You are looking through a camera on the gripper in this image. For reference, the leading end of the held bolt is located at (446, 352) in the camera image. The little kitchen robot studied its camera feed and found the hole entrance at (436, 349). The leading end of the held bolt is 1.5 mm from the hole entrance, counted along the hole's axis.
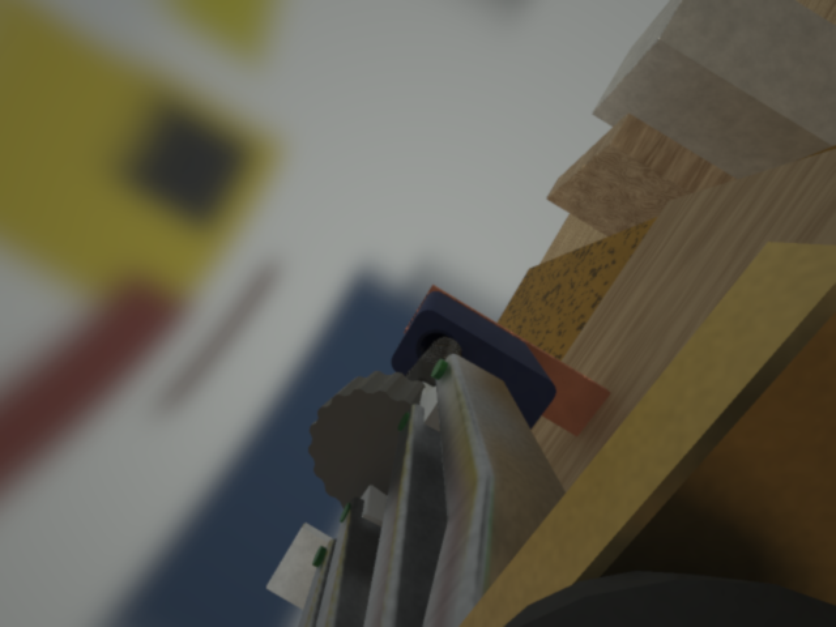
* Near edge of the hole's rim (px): (438, 333)
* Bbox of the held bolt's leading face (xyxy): [432, 338, 461, 367]
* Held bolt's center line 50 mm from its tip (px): (417, 395)
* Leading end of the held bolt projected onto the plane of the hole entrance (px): (446, 351)
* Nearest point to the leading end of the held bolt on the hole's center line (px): (436, 350)
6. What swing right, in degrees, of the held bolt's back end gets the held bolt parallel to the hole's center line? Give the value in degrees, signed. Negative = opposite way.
10
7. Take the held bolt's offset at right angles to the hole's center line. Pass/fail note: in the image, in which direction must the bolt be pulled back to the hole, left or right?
Left
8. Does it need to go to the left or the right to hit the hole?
left
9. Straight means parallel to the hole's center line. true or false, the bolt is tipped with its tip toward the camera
true
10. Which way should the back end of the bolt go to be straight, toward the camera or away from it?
Toward the camera, by 2°.
